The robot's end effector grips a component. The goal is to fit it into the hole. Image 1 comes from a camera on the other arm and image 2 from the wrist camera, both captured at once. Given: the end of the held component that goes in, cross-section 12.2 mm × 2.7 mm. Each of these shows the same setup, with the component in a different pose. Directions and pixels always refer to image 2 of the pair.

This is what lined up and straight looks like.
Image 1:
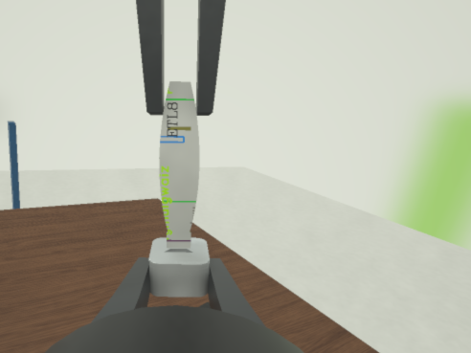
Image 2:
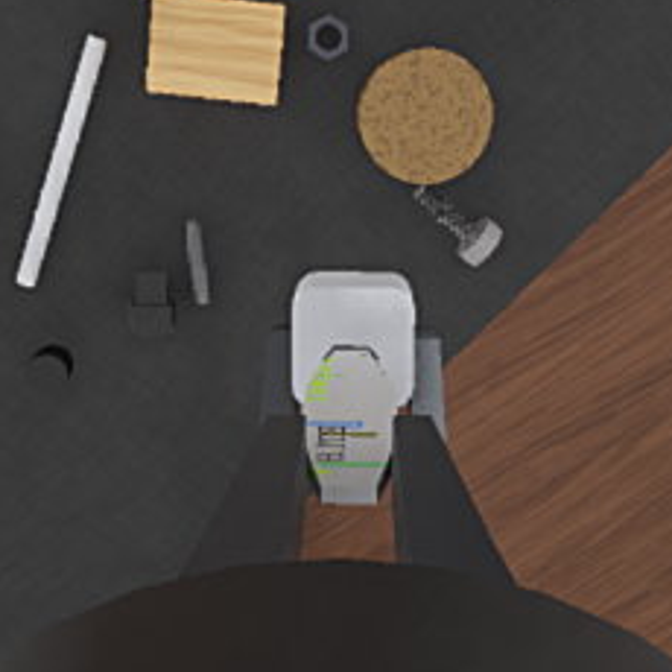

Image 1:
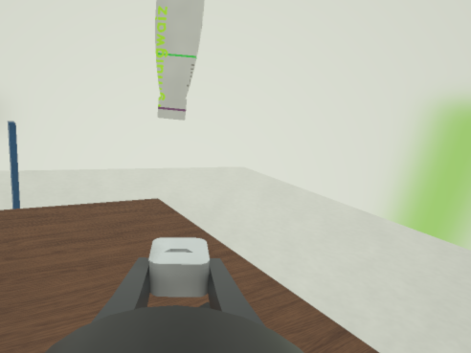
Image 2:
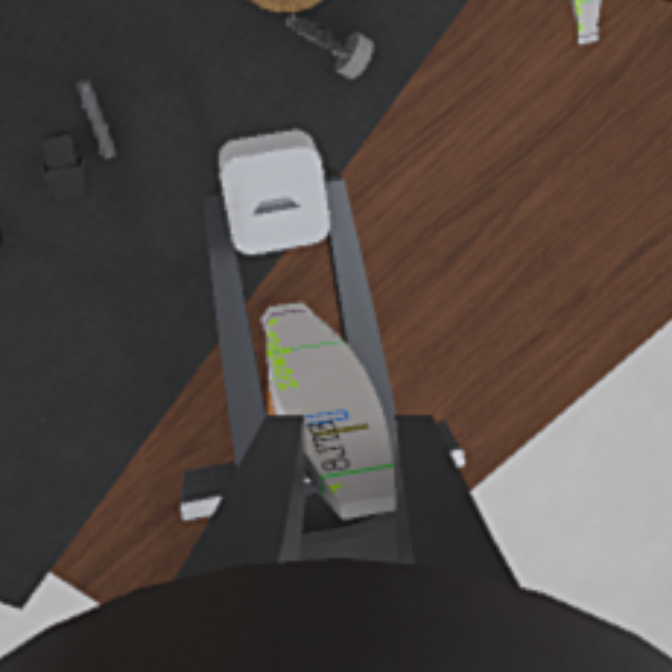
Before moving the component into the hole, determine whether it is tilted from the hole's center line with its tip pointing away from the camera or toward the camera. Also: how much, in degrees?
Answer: 0°
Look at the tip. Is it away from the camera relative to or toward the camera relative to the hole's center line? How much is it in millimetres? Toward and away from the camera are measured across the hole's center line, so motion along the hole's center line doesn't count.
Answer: 2.3 mm away
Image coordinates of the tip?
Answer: (285, 309)
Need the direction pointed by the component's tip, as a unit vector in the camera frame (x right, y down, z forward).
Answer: [-0.23, -0.38, 0.90]

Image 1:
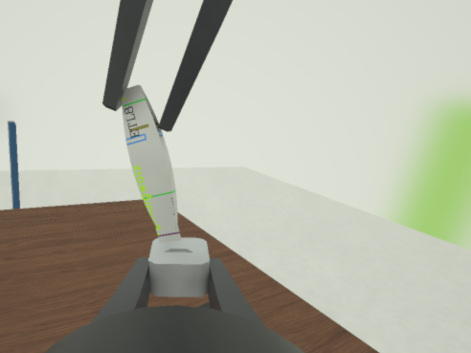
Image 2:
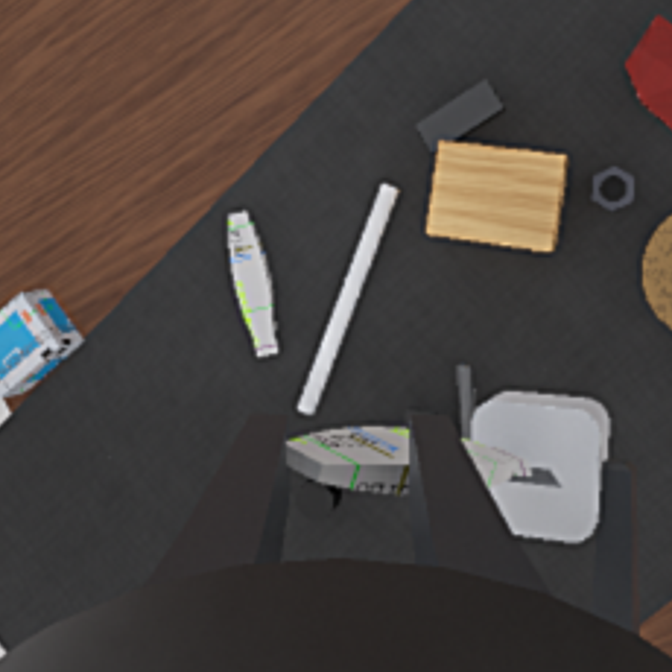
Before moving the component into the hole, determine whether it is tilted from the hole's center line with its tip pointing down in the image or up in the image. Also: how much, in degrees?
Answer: 9° down
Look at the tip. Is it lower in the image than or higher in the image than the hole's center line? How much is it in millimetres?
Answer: 4.1 mm higher
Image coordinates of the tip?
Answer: (511, 459)
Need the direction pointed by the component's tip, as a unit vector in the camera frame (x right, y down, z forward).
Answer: [0.58, 0.14, 0.80]
